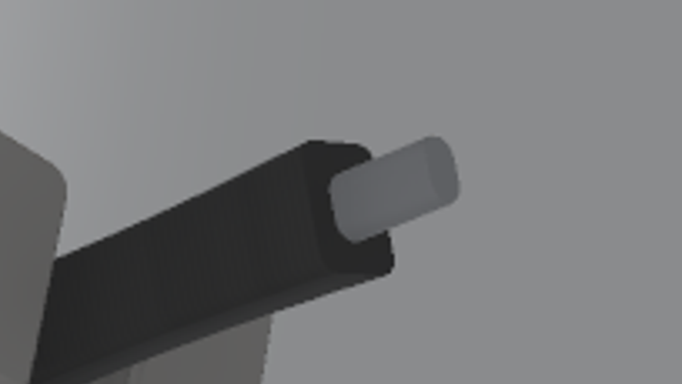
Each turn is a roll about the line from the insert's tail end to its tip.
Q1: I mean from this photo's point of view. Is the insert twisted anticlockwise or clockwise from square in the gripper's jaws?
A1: Anticlockwise
